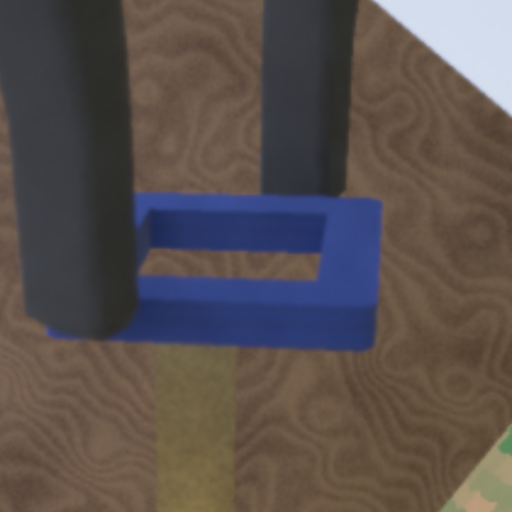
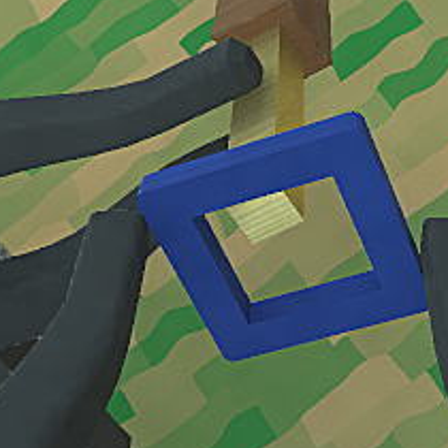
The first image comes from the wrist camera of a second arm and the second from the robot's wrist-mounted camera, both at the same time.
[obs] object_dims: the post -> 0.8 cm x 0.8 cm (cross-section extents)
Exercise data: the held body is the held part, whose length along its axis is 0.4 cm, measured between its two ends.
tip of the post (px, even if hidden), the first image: [194, 315]
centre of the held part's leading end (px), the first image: [226, 284]
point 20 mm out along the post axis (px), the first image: [194, 111]
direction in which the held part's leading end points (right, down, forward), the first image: [0.02, 0.85, 0.52]
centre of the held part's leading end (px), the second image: [290, 233]
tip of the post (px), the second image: [263, 212]
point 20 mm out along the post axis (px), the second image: [257, 313]
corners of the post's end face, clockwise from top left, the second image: [221, 203], [273, 178], [304, 220], [253, 244]
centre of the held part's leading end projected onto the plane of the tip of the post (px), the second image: [290, 222]
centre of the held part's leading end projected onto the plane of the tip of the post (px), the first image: [226, 307]
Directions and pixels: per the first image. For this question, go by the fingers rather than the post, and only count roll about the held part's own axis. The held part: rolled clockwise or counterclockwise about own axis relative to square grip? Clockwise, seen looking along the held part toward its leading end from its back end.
counterclockwise
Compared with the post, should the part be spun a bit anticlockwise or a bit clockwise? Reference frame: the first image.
anticlockwise
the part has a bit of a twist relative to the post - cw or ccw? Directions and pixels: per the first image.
cw
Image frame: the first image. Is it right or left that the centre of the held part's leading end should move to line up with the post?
left
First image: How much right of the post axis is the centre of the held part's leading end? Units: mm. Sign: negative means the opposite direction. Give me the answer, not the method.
3
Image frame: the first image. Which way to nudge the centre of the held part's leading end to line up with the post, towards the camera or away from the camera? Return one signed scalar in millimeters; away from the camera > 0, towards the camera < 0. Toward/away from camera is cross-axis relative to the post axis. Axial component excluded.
-2
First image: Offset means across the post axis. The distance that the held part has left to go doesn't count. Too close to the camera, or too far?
Too far.
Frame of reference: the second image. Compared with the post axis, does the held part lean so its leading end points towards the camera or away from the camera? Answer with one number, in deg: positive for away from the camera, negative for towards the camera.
0.3
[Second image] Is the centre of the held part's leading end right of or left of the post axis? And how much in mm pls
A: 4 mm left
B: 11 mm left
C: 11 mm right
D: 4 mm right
D
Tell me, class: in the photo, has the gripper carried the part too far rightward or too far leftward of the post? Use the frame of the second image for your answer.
It has carried it too far rightward.
